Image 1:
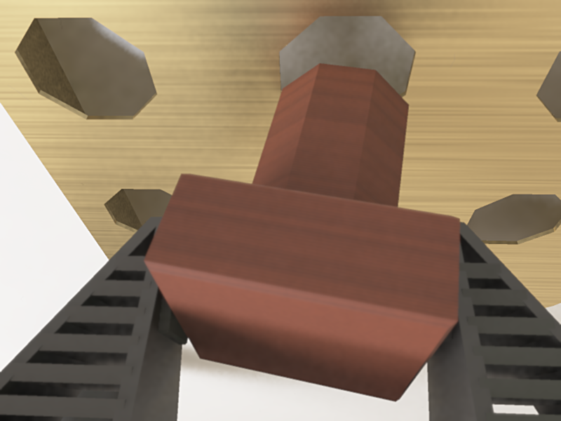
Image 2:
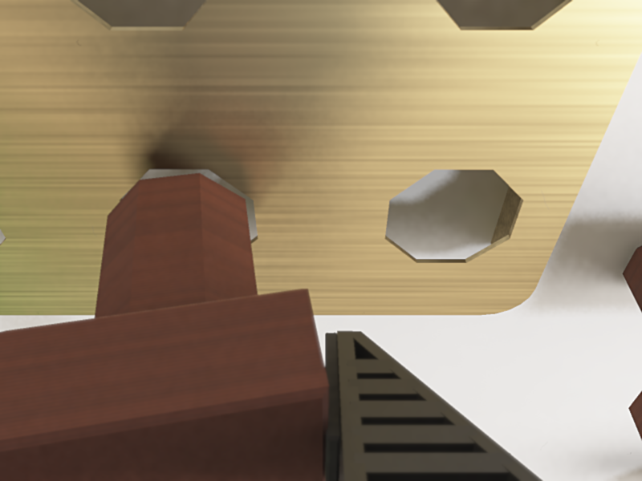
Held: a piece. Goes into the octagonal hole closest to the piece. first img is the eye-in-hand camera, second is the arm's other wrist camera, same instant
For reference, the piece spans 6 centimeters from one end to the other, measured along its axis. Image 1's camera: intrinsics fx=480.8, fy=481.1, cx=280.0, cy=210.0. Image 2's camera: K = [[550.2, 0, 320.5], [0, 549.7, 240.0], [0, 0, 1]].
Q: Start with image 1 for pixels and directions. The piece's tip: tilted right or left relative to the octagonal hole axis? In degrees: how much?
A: 10° right

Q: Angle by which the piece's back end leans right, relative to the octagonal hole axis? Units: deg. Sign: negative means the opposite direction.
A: -10

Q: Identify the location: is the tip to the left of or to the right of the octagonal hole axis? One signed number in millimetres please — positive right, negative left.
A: -0.8

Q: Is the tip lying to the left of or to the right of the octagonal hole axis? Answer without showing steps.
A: left

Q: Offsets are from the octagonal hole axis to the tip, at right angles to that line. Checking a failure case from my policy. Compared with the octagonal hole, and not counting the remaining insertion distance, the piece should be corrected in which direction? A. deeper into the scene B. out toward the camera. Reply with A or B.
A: B

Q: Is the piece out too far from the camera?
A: Yes
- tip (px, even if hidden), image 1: (343, 112)
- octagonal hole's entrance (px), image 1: (344, 74)
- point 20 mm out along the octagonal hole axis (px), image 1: (347, 134)
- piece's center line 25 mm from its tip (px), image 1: (326, 192)
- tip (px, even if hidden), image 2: (182, 223)
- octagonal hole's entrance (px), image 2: (191, 220)
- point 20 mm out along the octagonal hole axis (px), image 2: (176, 283)
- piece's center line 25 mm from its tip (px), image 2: (183, 309)
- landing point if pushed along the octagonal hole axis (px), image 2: (187, 202)
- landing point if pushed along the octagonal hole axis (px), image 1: (342, 92)

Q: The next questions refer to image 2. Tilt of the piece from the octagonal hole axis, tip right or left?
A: left

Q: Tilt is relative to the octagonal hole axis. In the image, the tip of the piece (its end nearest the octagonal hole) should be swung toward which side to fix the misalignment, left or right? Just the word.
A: right
